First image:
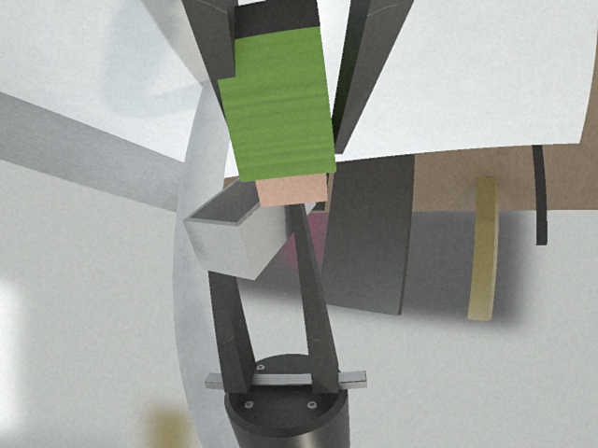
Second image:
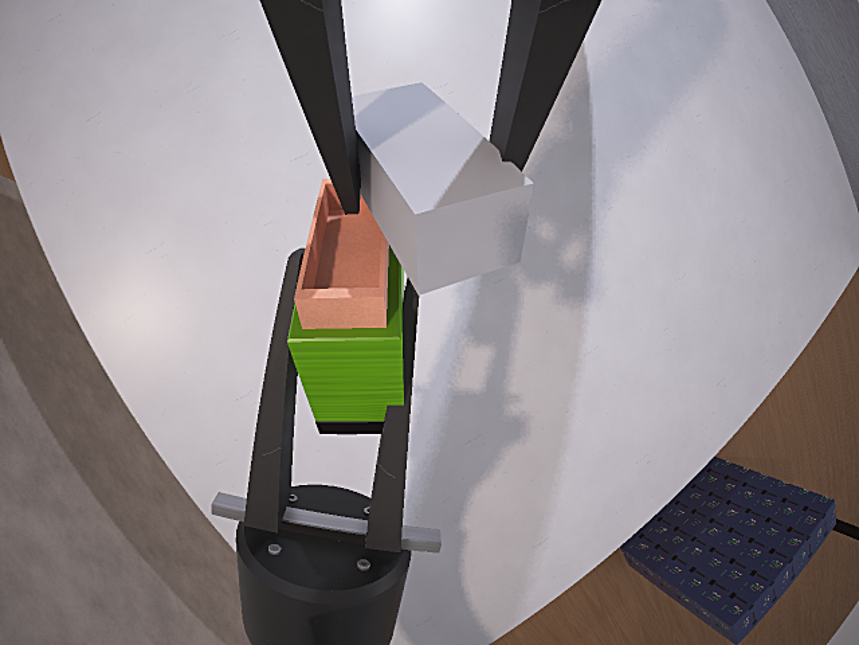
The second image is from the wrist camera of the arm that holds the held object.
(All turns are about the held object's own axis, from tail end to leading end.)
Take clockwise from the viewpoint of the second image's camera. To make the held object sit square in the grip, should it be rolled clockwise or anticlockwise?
clockwise
